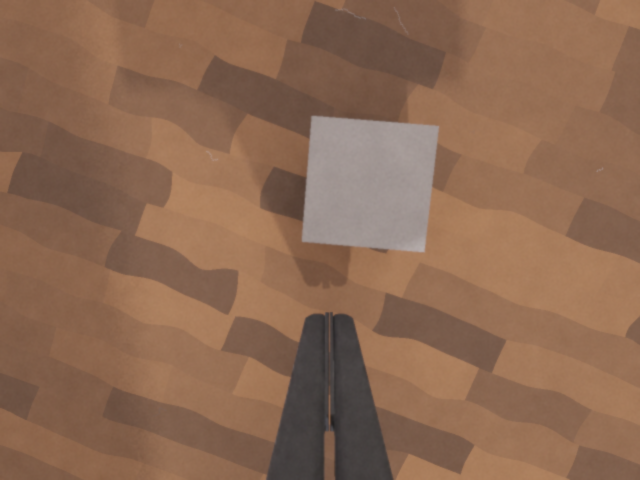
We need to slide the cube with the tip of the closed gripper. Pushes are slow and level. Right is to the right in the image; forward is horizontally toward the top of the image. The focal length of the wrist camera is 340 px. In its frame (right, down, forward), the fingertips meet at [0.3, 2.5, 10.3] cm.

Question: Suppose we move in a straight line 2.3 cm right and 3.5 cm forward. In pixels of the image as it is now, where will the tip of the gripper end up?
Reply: [407, 206]

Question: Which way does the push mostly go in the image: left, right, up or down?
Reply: up

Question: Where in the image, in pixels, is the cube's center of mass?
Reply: [362, 188]

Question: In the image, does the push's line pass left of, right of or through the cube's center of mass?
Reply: Right of it

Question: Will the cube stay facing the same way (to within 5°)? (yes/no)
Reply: no

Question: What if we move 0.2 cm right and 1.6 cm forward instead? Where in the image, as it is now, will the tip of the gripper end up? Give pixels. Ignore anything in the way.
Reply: [335, 269]
